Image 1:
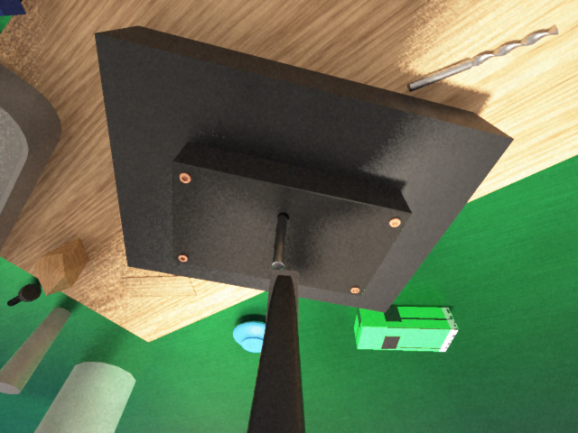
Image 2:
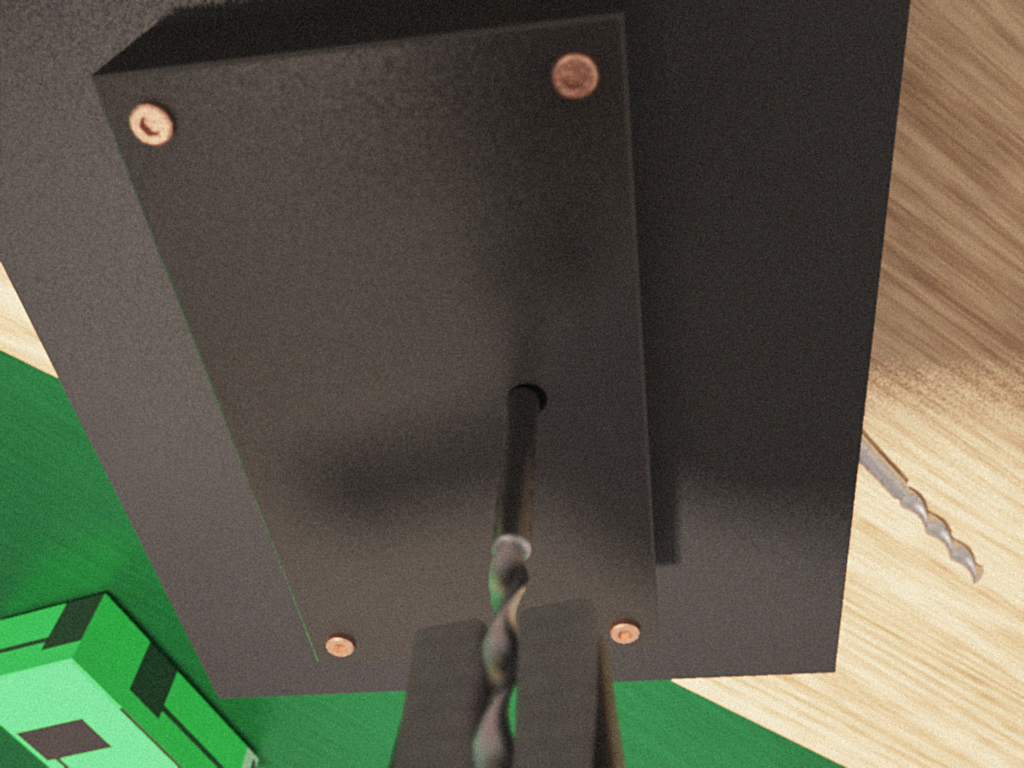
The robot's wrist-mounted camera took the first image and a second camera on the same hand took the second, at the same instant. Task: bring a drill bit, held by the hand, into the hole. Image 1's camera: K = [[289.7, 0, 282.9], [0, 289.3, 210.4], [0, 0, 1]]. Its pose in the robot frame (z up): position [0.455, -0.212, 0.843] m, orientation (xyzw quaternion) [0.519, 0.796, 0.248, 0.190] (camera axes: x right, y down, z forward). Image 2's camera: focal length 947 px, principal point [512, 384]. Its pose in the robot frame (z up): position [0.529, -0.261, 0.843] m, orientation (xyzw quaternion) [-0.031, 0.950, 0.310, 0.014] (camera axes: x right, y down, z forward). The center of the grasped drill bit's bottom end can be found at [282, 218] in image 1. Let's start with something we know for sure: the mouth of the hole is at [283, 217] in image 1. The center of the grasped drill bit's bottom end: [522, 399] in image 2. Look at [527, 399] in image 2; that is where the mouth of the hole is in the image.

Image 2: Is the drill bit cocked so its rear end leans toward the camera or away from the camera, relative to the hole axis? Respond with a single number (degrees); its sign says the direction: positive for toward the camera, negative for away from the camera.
0.3
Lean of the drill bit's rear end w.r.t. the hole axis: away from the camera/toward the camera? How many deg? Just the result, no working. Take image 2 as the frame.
0.3° toward
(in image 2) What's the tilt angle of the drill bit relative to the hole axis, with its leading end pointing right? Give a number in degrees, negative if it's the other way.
0.5
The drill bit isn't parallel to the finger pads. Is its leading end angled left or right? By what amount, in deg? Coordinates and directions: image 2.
0.6° right
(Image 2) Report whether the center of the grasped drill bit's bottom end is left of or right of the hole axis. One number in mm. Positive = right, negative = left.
-0.6
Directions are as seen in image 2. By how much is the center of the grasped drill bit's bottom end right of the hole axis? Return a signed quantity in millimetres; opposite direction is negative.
-0.6
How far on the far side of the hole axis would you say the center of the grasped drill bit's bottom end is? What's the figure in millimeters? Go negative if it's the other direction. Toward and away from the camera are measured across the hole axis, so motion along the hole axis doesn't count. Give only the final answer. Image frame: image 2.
-0.2
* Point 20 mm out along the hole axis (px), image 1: [280, 249]
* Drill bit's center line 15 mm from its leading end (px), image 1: [280, 242]
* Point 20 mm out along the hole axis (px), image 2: [521, 504]
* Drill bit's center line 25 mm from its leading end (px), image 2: [512, 534]
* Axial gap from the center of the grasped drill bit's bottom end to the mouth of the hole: 0.2 mm
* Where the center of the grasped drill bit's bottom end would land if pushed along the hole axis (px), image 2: [522, 398]
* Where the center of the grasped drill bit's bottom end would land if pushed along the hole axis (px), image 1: [282, 218]
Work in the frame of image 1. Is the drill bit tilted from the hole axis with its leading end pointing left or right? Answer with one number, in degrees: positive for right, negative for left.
0.4
